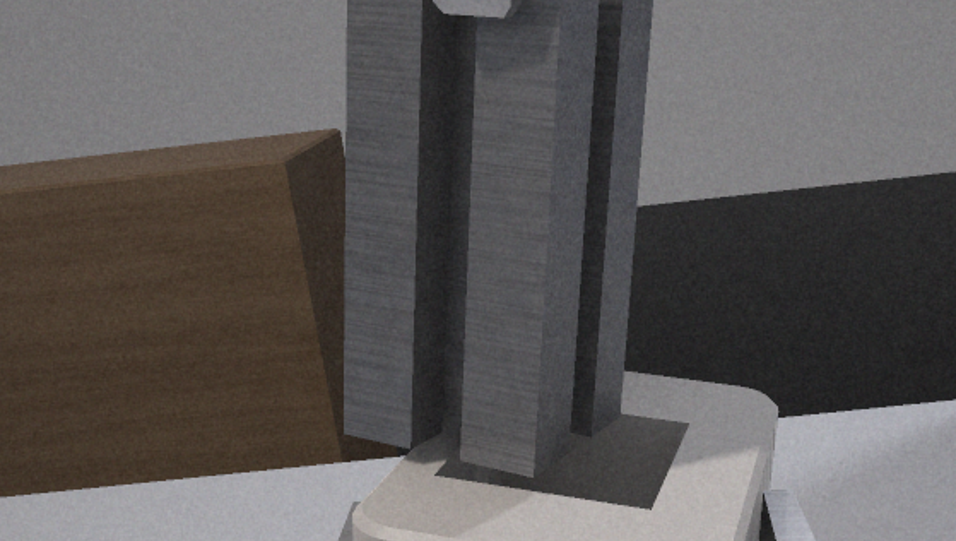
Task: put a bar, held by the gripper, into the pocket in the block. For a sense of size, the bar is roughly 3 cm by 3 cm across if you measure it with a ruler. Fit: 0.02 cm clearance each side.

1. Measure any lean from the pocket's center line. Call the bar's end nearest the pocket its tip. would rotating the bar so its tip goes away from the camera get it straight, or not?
yes
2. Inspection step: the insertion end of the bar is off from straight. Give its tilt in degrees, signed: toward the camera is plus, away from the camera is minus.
4.3°
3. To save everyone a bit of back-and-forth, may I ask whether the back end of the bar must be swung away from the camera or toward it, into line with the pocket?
Toward
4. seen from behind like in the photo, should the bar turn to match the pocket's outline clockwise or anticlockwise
anticlockwise
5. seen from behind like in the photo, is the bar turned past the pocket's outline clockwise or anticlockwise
clockwise
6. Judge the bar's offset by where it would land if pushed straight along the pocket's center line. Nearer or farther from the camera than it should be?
farther
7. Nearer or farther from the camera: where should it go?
nearer
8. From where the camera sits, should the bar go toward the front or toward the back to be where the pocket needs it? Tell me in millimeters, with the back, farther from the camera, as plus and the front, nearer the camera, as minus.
-4.0 mm
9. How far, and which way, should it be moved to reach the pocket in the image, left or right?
12.1 mm right
